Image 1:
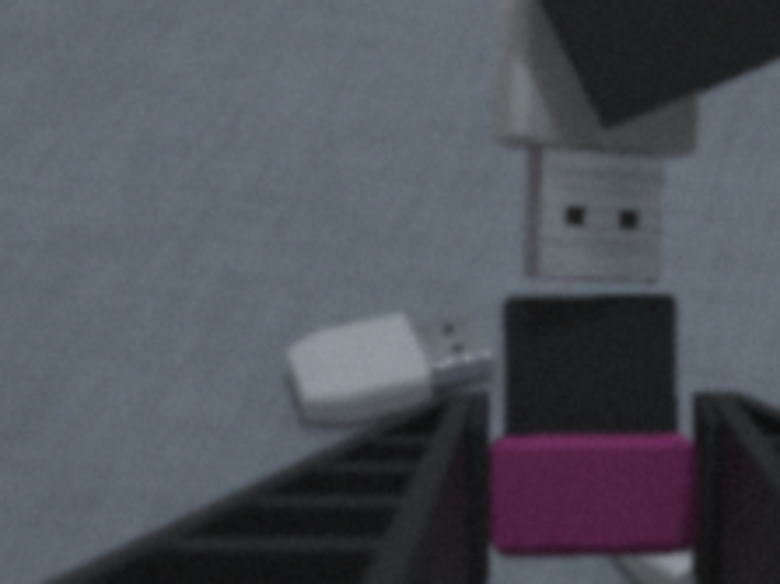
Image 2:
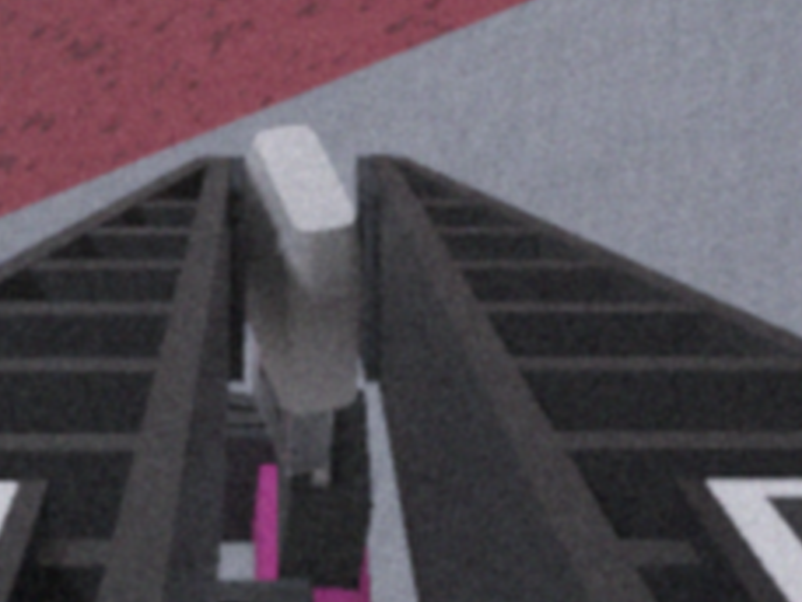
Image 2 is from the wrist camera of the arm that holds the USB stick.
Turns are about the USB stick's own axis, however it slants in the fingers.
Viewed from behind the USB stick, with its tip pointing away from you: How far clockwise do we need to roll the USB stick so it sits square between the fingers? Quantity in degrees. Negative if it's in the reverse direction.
16

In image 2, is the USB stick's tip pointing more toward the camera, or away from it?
Away

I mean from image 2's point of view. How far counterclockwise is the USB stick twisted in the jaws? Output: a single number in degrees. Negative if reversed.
16

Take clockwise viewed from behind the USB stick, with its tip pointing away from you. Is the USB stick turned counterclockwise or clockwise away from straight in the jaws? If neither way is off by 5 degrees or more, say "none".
Counterclockwise
